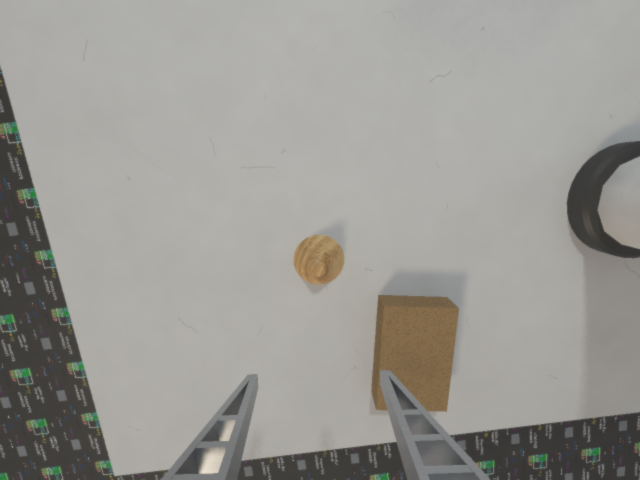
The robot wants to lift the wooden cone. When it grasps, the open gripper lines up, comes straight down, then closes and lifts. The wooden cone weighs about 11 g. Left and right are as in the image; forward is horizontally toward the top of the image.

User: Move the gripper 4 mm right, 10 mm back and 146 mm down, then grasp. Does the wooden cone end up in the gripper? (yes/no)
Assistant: no
